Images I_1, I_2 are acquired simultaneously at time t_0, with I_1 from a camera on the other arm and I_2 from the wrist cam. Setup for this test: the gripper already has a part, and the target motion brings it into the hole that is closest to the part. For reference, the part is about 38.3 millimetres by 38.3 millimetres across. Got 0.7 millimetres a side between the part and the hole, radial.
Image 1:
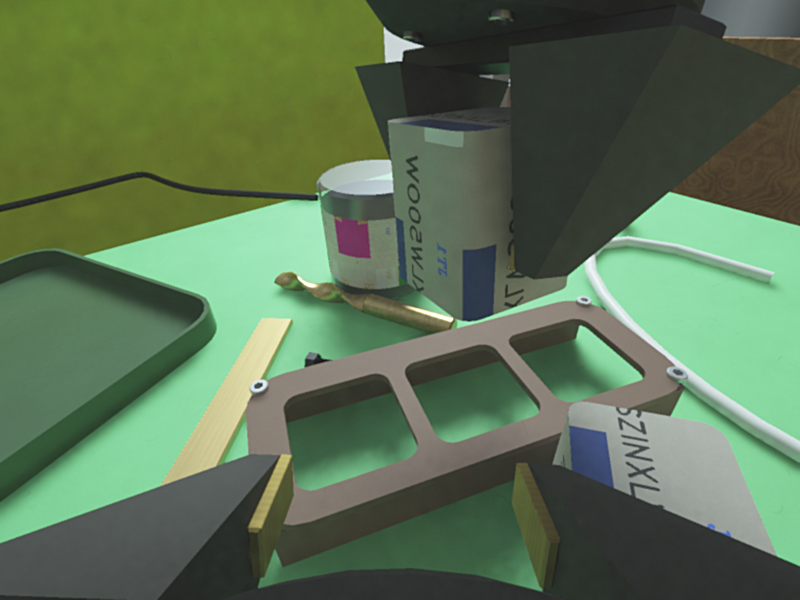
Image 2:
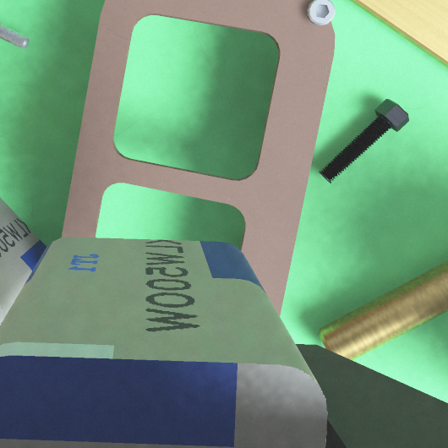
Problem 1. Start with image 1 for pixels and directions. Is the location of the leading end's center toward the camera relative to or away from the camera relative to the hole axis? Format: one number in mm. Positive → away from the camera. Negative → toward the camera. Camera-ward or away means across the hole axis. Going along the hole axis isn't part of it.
-0.3

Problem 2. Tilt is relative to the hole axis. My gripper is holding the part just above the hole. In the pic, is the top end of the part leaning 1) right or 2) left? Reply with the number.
2

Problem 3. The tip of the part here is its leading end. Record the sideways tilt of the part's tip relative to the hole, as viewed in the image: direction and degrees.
Right, 3°

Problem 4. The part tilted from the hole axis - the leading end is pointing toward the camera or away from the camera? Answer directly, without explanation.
toward

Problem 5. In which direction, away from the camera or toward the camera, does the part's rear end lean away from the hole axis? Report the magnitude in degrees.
5° away

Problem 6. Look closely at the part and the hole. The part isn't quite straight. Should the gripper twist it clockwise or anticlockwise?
clockwise

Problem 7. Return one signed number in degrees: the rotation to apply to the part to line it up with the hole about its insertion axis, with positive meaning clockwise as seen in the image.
9

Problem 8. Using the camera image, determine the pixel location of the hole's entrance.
(469, 387)

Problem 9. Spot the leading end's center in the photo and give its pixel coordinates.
(478, 278)

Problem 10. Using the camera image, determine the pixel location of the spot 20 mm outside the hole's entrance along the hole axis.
(472, 346)

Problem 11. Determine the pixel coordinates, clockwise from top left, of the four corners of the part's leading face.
(393, 272), (489, 245), (574, 285), (464, 326)

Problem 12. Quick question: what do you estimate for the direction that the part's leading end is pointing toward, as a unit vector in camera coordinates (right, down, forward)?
[0.07, 0.87, 0.48]

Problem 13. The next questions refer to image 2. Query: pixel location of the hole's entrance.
(162, 264)

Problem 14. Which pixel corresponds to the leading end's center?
(142, 340)

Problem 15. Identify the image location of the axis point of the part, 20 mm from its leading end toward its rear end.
(141, 400)

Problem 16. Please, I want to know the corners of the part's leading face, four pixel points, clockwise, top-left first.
(41, 235), (249, 242), (240, 441), (38, 434)

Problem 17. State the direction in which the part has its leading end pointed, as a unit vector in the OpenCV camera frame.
[0.01, -0.07, 1.00]

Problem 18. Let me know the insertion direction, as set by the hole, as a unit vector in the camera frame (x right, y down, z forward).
[0.12, -0.05, 0.99]

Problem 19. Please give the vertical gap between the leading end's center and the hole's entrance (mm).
47.2

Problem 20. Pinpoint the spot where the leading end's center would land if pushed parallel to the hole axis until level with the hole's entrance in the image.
(161, 264)

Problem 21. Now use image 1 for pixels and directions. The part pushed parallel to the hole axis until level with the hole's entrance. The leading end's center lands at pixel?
(469, 387)
